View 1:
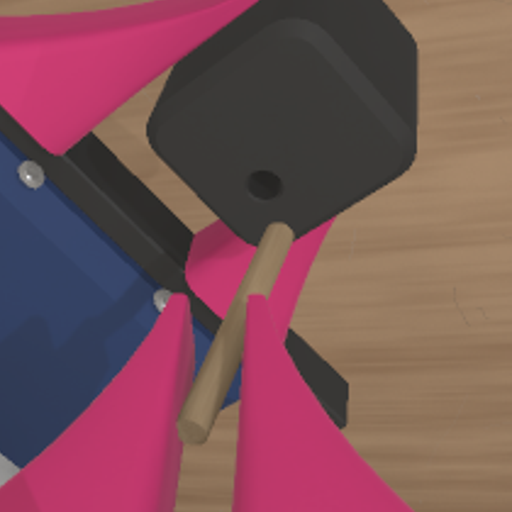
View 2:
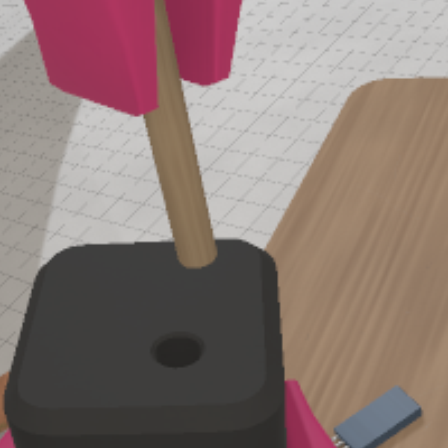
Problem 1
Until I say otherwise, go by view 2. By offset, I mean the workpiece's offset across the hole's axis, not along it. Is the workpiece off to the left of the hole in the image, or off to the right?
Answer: It's off to the right.

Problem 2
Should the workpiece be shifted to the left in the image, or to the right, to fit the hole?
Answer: It should be shifted to the left.

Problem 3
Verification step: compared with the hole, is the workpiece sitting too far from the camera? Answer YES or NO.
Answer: YES

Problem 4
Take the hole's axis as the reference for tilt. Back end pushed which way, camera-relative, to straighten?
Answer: Away from the camera.

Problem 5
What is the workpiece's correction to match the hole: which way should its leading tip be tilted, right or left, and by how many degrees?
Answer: Left, 6 degrees

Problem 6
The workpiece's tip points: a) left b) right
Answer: b
